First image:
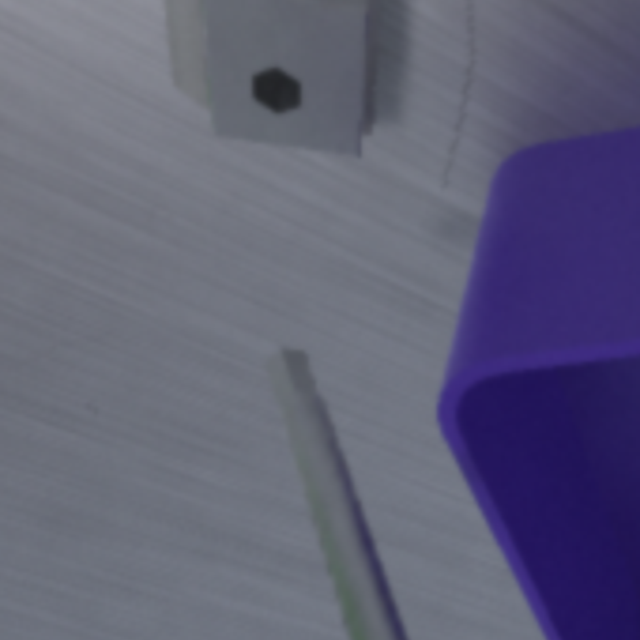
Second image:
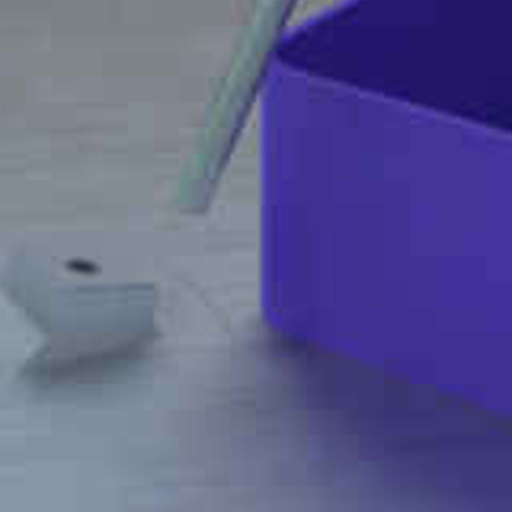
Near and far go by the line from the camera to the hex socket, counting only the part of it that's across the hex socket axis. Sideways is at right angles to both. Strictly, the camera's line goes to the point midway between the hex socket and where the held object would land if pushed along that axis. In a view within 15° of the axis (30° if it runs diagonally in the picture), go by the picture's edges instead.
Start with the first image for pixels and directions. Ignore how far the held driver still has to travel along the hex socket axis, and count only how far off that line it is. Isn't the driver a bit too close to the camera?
No
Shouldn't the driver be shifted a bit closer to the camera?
Yes
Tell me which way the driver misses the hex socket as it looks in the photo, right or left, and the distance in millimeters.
Right, 4.9 millimeters
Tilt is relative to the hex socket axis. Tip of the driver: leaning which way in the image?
Left
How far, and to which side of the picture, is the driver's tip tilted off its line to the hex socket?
15° to the left
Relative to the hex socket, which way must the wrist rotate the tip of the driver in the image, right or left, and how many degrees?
Right, 15 degrees
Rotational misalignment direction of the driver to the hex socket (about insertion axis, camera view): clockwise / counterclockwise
counterclockwise
